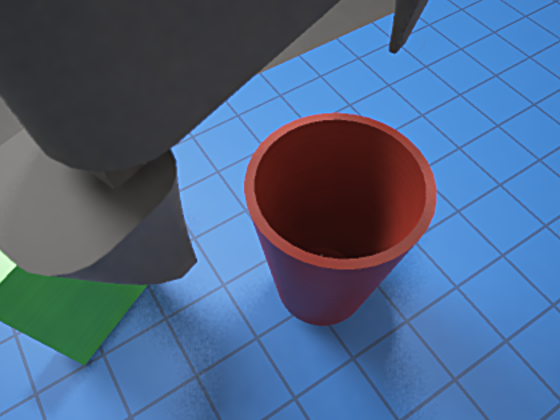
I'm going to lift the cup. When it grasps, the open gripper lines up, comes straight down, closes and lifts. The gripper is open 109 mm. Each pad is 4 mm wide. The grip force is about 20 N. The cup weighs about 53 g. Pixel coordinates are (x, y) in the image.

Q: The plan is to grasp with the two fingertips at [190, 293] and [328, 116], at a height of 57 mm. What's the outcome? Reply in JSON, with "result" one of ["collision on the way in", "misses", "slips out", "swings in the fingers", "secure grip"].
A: {"result": "slips out"}
